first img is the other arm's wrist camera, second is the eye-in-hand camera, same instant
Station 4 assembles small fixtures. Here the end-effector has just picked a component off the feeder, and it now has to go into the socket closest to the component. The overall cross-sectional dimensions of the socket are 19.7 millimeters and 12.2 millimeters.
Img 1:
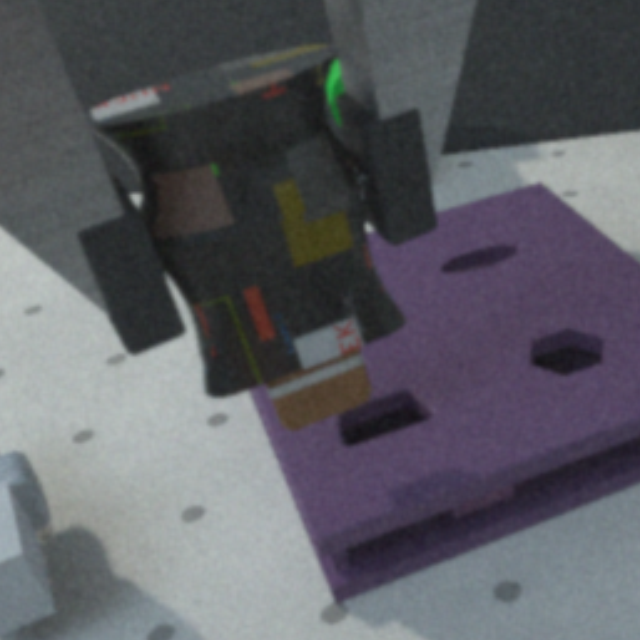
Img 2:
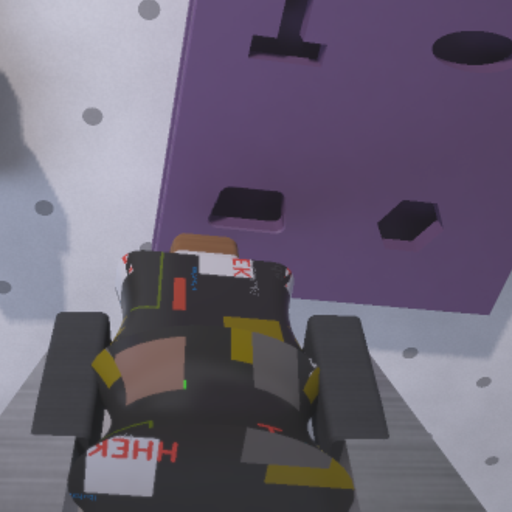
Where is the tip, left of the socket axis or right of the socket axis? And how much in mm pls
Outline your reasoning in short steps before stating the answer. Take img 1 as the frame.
Tip at (324, 405), socket at (382, 415)
Gap along the axis ≈ 11.2 mm
Pushed straight in, it lands at (336, 449)
Its miss has a component of 52.9 px left
Scale that way ≈ 4.97 px/mm
Offset = 52.9 / 4.97 = 10.6 mm
Answer: Left, 10.6 mm
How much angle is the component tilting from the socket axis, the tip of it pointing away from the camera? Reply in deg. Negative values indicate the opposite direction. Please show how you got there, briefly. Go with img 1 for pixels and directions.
Tip at (324, 405)
50 mm back along its center line: (238, 158)
If it were straight, that would be at (259, 164)
The difference has a component of 11.1 px farther from the camera
At about 2.3 px/mm, that's 11.1 / 2.3 = 4.8 mm
Its tail end leans asin(4.8 / 50) = 6° that way, so its tip points closer to the camera
Answer: -6
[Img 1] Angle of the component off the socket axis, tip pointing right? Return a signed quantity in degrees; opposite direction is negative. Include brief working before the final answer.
Tip at (324, 405)
50 mm back along its center line: (238, 158)
If it were straight, that would be at (259, 164)
The difference has a component of 19.8 px left
At about 6.21 px/mm, that's 19.8 / 6.21 = 3.2 mm
Its tail end leans asin(3.2 / 50) = 4° that way, so its tip points right
Answer: 4
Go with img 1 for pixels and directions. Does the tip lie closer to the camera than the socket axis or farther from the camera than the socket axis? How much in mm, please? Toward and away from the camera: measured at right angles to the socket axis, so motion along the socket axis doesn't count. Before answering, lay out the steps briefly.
Img 1: tip at (324, 405), socket at (382, 415)
Img 2: tip at (203, 252), socket at (250, 210)
Let g be the gap along the axis, d the offset away from img 1's camera, and s the offset to the right in img 1
s ≈ -10.6 mm
In img 1 it looks 4.3 mm out along the axis: 0.8 g + 0.6 d + 0.02 s = 4.3
In img 2 it looks 7.8 mm out along the axis: 0.6 g - 0.7 d + 0.39 s = 7.8
Solving: g = 11.2 mm, d = -7.4 mm
Answer: Closer, 7.4 mm
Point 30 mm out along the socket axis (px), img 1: (354, 291)
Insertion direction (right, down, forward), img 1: [0.10, 0.80, 0.60]
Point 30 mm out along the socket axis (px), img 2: (266, 293)
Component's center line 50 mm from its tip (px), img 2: (209, 420)
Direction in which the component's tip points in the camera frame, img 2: [-0.01, -0.37, 0.93]
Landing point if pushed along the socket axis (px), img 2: (201, 223)
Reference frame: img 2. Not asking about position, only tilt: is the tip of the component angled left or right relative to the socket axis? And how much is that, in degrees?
Right, 1°
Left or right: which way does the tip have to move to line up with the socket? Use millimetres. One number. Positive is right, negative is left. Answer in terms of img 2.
12.8
